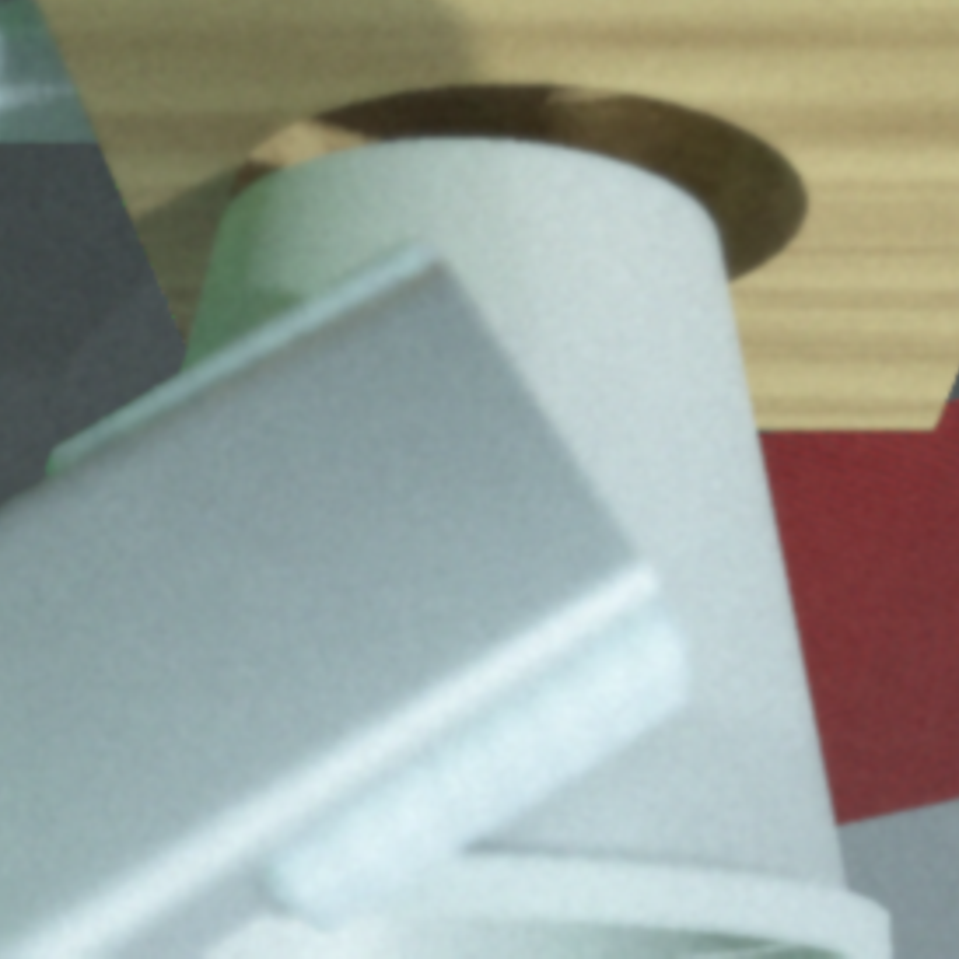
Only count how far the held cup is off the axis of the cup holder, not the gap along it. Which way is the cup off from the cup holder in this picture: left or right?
left
